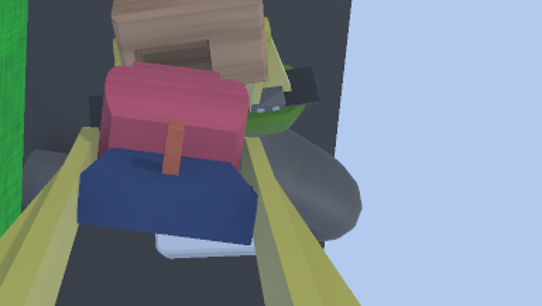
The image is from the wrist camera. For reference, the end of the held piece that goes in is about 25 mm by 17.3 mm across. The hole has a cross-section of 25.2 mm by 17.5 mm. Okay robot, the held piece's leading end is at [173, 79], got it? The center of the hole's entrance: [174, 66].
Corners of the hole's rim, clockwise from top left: [133, 49], [208, 39], [214, 82], [141, 92]
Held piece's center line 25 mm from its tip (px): [171, 113]
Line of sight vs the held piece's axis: 20.6 deg
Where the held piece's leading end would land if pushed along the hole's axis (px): [172, 59]
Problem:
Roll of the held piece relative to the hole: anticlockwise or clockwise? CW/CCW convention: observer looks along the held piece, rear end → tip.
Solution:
Clockwise
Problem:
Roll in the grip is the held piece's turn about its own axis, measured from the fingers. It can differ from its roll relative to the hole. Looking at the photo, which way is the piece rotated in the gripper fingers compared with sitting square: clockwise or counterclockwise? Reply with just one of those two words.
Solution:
clockwise
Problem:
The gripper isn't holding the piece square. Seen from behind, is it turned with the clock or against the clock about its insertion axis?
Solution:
It's turned with the clock.
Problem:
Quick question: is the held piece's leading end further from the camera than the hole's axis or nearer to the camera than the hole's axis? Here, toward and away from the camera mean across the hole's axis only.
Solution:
Nearer
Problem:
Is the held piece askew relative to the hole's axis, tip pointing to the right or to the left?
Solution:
Right
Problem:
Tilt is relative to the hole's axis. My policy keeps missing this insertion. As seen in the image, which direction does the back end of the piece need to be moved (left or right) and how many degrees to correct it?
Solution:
Right, 2.3 degrees
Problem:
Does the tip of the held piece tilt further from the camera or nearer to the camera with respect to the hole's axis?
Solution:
Further
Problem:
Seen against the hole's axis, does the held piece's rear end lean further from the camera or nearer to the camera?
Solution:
Nearer
